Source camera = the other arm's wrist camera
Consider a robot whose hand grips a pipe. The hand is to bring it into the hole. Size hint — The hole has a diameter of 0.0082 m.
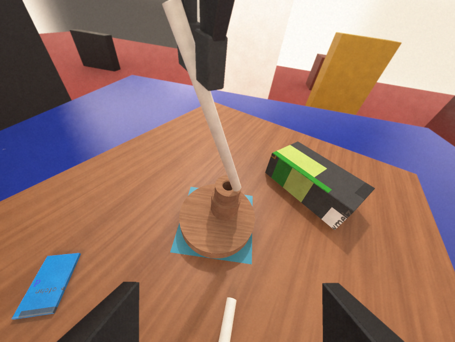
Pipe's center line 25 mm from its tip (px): (227, 160)
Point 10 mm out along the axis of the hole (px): (229, 176)
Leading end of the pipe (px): (236, 187)
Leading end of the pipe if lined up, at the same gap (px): (228, 181)
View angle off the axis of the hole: 38°
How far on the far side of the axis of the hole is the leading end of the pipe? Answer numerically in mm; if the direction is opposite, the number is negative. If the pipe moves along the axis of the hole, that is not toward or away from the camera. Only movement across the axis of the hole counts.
-3.7
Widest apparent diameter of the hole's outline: 11 px
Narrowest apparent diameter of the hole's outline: 9 px
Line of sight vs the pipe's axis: 42°
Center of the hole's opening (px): (228, 185)
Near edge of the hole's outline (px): (227, 189)
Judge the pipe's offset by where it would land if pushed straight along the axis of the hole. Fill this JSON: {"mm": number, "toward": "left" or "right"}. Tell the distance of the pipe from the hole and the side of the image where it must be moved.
{"mm": 6.2, "toward": "left"}
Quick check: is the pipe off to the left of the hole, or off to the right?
It's off to the right.
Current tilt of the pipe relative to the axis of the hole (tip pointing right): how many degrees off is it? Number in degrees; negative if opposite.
21
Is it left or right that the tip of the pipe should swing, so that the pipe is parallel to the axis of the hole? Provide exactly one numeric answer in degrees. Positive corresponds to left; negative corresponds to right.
21
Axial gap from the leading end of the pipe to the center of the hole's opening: 4.1 mm
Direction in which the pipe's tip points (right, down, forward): [0.26, 0.70, 0.66]
